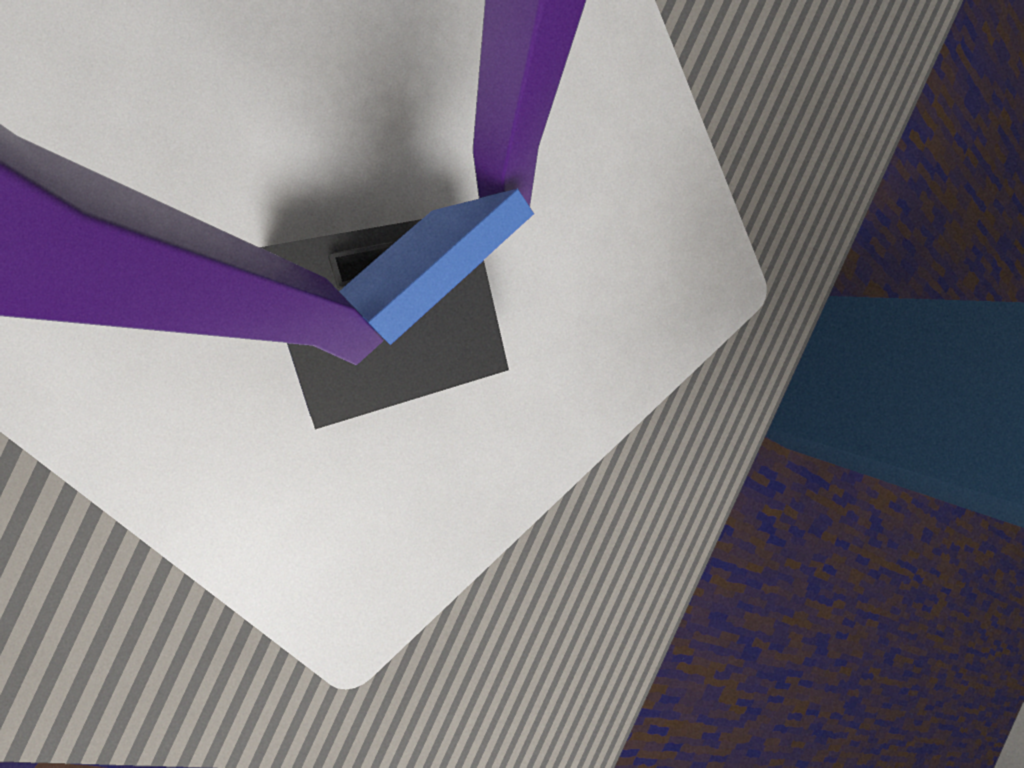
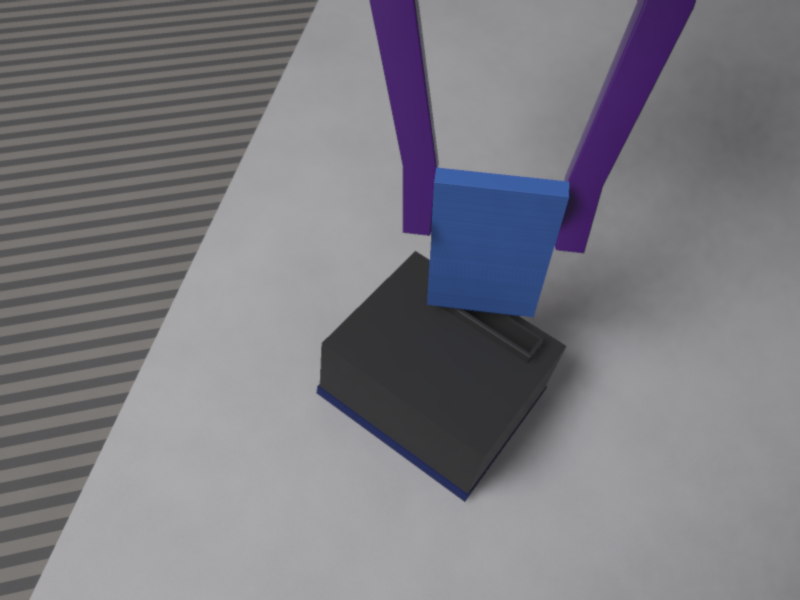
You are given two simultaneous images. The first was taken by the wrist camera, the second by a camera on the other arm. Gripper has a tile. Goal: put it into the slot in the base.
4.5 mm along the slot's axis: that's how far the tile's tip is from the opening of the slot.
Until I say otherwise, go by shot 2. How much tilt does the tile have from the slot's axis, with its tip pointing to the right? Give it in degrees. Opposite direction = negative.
4

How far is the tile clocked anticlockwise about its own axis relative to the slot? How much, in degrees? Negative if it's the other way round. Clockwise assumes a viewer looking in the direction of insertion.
29

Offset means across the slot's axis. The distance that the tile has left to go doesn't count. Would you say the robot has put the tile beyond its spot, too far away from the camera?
Yes

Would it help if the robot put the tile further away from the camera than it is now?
No

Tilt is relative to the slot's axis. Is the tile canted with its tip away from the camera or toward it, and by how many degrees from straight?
Tip away from the camera, 6°

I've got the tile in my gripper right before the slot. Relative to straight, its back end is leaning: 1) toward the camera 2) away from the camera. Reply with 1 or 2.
1
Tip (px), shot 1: (392, 258)
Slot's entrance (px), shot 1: (402, 257)
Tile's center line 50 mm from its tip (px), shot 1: (426, 262)
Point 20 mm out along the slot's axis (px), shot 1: (414, 249)
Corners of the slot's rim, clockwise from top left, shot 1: (334, 257), (457, 233), (463, 256), (342, 282)
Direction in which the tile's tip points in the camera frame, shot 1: [-0.39, -0.24, 0.89]
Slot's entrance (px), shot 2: (488, 316)
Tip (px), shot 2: (480, 304)
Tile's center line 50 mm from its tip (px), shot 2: (493, 230)
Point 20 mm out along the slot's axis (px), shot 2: (498, 287)
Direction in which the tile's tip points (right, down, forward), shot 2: [0.00, 0.53, 0.85]
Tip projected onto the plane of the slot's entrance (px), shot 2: (478, 310)
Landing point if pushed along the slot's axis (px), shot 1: (390, 259)
